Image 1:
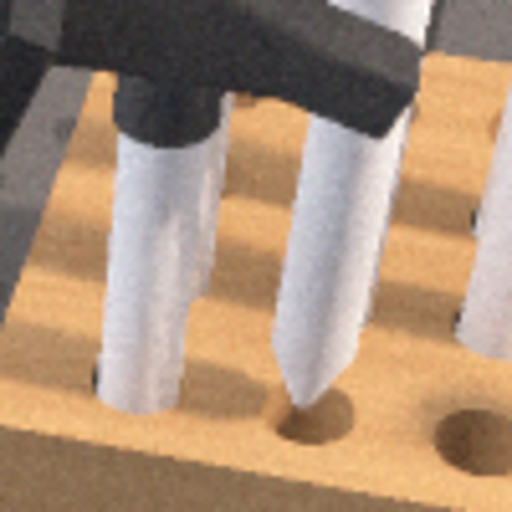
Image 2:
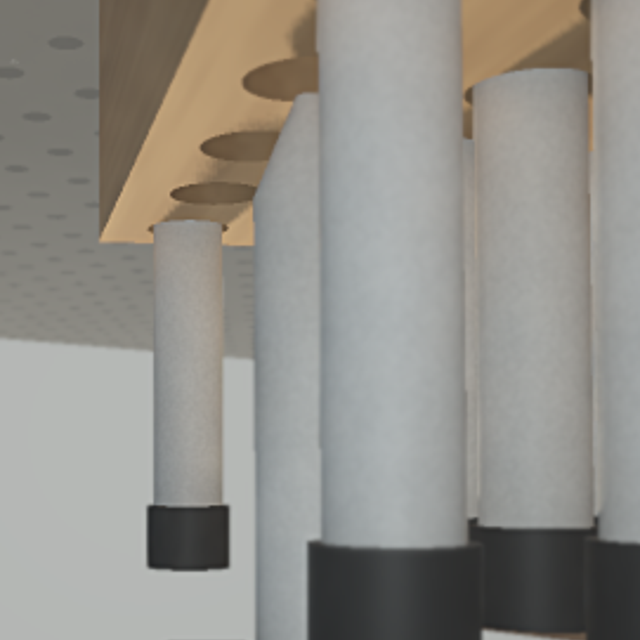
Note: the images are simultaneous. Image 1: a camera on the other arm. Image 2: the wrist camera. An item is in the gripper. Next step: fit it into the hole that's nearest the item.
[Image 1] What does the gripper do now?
Move the item 1.0 mm right. Then push it straight in.
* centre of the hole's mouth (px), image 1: (308, 411)
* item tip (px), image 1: (302, 399)
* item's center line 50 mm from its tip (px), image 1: (360, 105)
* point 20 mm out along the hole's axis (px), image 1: (328, 304)
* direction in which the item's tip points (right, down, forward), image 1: [0.01, 0.63, 0.77]
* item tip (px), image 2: (309, 97)
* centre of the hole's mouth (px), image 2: (307, 80)
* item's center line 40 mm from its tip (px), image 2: (311, 486)
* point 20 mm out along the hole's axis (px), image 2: (308, 271)
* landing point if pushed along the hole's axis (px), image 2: (309, 77)
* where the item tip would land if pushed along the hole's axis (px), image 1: (300, 410)
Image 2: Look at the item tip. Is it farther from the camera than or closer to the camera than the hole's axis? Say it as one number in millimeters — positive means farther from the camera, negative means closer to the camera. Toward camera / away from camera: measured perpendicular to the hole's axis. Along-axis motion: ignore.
-1.0
